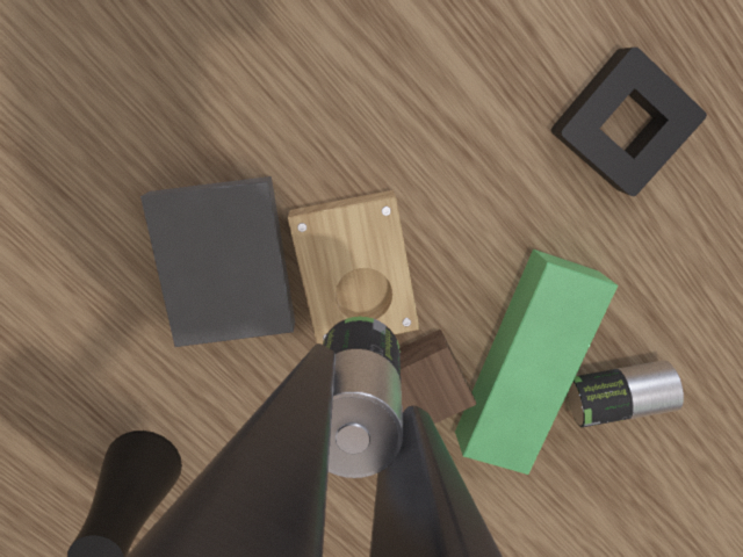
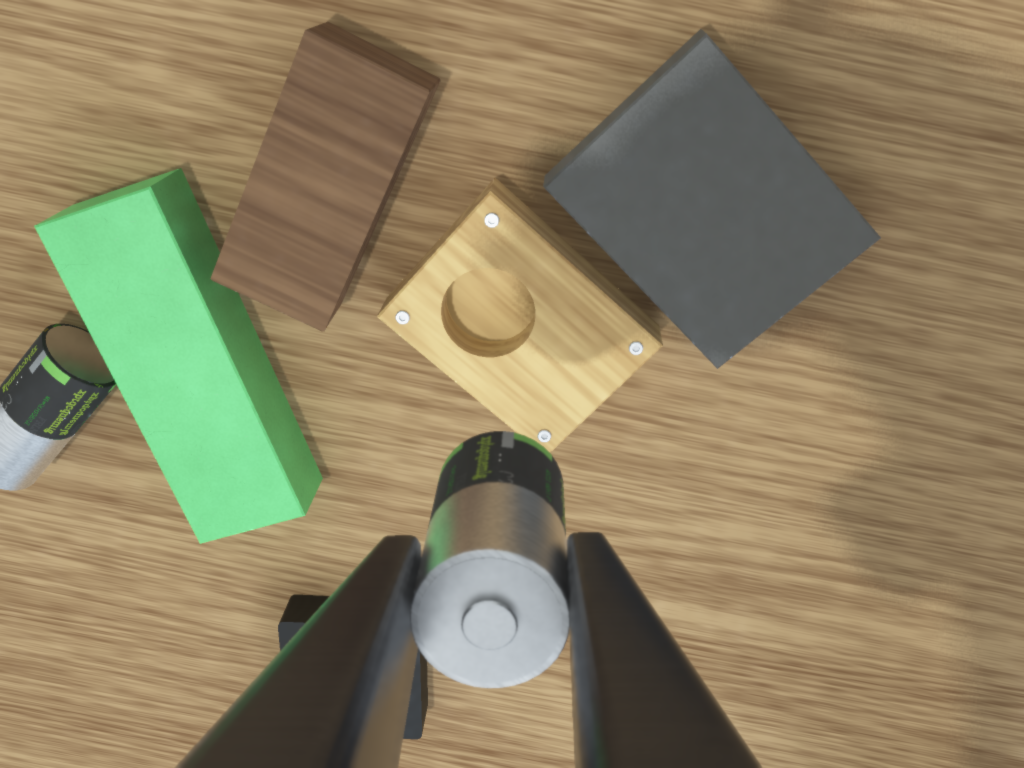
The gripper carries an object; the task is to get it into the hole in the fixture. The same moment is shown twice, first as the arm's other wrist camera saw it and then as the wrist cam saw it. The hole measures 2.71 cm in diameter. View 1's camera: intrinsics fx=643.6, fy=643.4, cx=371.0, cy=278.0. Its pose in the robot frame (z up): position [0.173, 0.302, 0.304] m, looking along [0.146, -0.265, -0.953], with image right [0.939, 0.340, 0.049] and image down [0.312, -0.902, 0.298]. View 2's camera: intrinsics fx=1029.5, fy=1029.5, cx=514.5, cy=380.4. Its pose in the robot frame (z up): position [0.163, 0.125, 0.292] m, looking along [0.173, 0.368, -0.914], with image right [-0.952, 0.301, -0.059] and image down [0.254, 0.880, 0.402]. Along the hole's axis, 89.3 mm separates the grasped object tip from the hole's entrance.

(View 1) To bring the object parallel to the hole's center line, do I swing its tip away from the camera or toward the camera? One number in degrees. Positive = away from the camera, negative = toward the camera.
2
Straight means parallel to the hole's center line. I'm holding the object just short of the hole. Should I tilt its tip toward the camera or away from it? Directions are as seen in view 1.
Away from the camera.
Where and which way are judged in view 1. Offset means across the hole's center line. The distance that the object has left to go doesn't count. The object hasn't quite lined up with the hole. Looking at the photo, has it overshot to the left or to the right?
It has overshot to the left.
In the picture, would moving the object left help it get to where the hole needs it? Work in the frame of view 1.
No
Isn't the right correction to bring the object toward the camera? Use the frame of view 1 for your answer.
No
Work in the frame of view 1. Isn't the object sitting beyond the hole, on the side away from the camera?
No
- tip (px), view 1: [360, 351]
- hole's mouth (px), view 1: [364, 295]
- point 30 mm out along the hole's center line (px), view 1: [366, 318]
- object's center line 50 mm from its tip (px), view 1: [353, 437]
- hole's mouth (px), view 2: [488, 313]
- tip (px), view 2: [501, 488]
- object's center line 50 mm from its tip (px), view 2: [489, 622]
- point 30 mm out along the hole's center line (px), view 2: [478, 353]
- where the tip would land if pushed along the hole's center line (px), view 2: [523, 333]
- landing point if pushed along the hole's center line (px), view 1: [354, 273]
